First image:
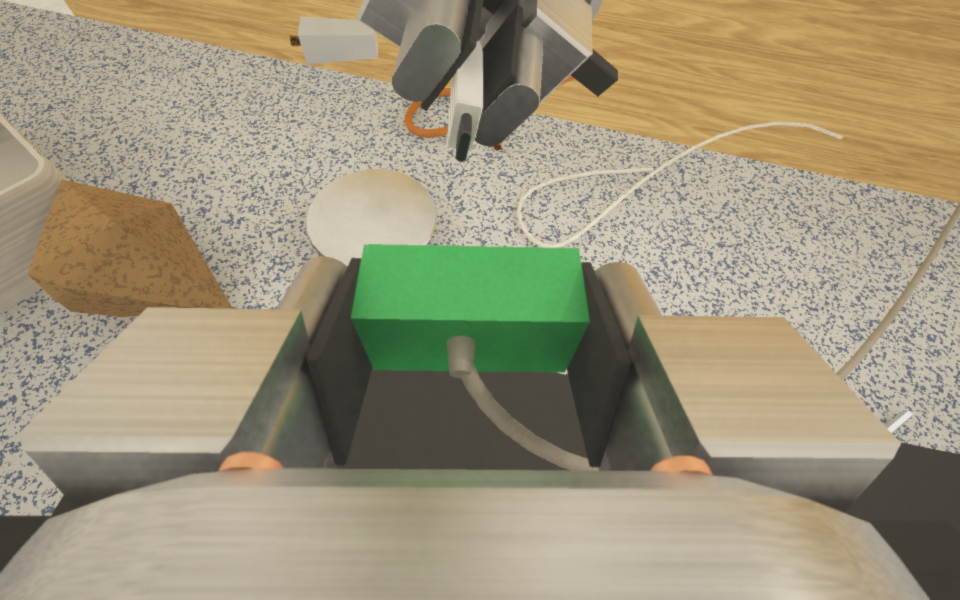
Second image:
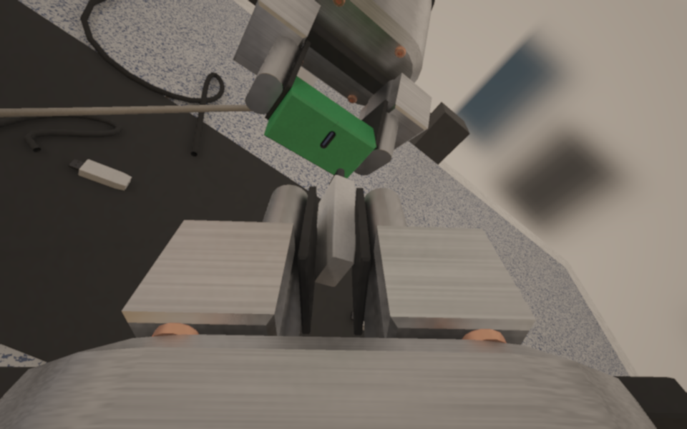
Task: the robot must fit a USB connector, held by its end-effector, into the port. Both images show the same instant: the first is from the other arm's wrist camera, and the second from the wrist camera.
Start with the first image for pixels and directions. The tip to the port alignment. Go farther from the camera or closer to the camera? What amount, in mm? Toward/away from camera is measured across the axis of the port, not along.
farther, 4.9 mm
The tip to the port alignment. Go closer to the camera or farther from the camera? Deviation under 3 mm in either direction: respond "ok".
farther
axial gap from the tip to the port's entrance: 29.4 mm
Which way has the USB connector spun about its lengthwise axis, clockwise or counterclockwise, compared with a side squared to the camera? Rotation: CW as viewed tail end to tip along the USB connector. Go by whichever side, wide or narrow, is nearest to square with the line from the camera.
counterclockwise
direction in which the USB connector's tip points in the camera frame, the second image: [0.00, -0.70, 0.71]
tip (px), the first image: (463, 147)
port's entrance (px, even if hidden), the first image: (463, 269)
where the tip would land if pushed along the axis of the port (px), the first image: (459, 254)
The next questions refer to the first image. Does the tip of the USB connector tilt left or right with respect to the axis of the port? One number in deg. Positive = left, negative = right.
0
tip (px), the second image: (336, 177)
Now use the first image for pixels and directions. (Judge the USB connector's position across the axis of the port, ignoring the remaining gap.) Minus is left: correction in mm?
0.8 mm
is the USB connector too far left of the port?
yes
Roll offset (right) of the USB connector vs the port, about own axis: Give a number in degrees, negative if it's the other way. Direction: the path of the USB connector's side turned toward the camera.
11
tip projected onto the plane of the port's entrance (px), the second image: (336, 131)
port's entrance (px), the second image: (327, 139)
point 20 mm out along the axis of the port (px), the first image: (465, 194)
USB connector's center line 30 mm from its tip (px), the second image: (334, 252)
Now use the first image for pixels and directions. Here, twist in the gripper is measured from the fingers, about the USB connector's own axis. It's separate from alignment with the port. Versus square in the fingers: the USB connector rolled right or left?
left
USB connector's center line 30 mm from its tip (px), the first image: (466, 72)
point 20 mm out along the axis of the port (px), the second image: (326, 169)
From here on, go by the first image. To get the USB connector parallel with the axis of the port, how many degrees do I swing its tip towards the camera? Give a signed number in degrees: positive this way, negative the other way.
-2
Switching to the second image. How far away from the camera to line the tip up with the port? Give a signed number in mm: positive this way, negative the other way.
3.7
